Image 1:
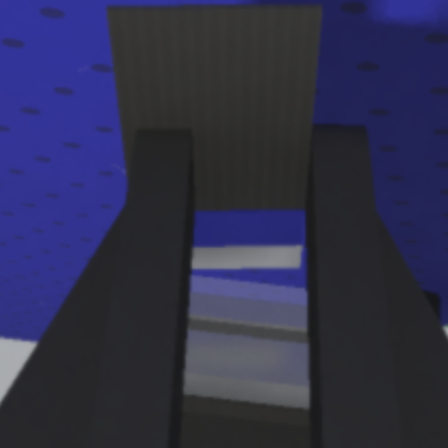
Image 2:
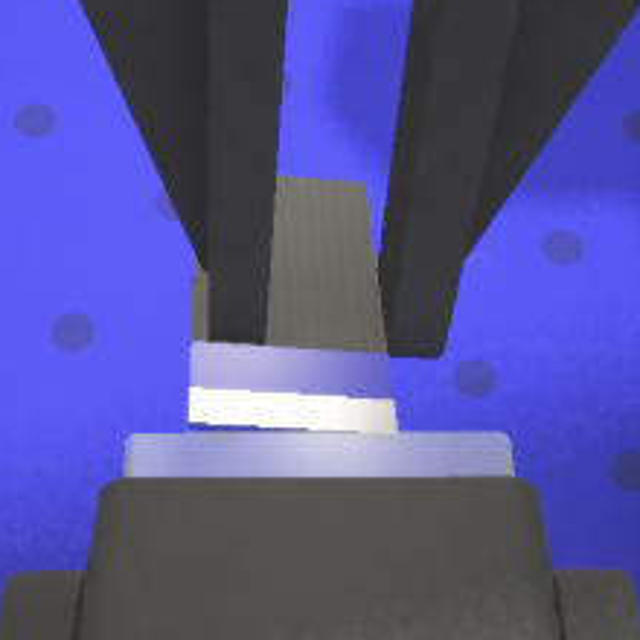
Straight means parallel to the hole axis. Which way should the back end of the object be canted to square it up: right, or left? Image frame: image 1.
It should be canted right.
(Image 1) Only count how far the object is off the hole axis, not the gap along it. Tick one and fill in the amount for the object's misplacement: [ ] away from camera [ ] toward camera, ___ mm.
Away from camera, 2.3 mm
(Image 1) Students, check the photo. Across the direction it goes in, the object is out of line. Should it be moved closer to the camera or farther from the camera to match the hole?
Closer
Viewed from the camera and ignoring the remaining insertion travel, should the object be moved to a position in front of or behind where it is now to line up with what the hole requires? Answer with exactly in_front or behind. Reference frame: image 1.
in_front
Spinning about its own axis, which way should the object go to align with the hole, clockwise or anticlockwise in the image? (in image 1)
It should go clockwise.
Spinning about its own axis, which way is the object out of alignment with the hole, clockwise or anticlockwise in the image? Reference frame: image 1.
It's out anticlockwise.
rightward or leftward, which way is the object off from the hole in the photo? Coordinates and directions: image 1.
leftward
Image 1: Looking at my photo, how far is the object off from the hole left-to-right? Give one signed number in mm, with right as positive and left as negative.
-1.9 mm
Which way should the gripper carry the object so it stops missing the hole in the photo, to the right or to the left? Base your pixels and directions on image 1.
It should carry it to the right.
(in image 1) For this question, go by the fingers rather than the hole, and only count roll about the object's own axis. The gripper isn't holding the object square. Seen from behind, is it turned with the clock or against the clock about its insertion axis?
It's turned against the clock.
